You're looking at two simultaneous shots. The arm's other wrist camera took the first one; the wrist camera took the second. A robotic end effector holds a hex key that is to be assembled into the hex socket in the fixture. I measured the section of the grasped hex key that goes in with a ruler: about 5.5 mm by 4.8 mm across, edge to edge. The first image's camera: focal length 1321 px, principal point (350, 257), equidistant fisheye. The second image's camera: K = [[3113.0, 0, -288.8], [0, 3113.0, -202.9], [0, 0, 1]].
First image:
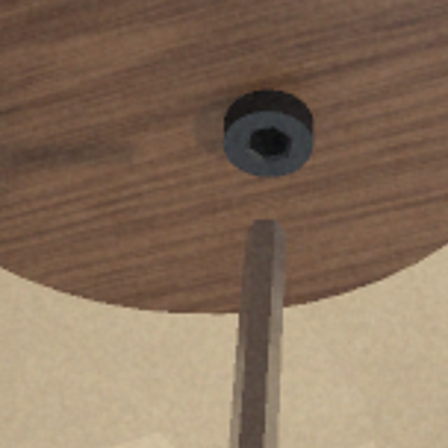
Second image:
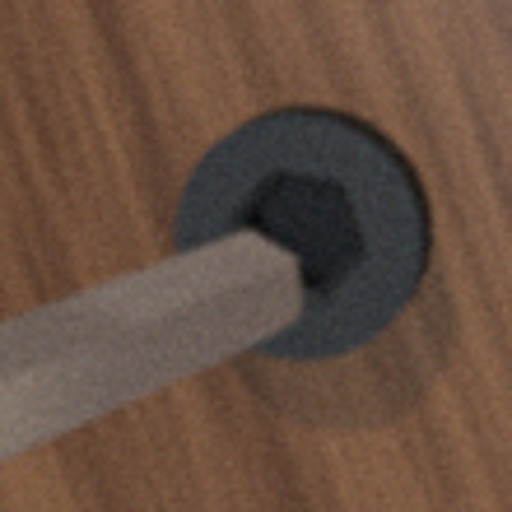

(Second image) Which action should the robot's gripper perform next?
Swing the hex key's tail end 12° to the right, pivoting on its tip. Turn it 17° anticlockwise, as seen from its tail end. Shift the hex key 1 mm to the left. Then slide it straight in.
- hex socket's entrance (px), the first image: (268, 145)
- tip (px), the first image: (266, 232)
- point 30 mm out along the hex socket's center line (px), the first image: (263, 301)
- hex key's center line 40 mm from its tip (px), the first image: (254, 432)
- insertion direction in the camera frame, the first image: [-0.02, -0.74, 0.67]
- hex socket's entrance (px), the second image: (296, 237)
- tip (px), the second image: (254, 285)
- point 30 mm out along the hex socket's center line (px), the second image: (192, 330)
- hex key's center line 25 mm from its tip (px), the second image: (28, 380)
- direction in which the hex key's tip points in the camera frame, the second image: [0.52, -0.02, 0.85]
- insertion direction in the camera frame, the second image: [0.33, 0.00, 0.94]
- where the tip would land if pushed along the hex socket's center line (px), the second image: (307, 237)
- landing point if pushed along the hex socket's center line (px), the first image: (268, 148)
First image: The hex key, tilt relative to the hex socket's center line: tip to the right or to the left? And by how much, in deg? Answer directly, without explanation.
right, 1°
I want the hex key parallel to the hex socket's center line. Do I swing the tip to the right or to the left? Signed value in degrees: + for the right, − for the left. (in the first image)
-1
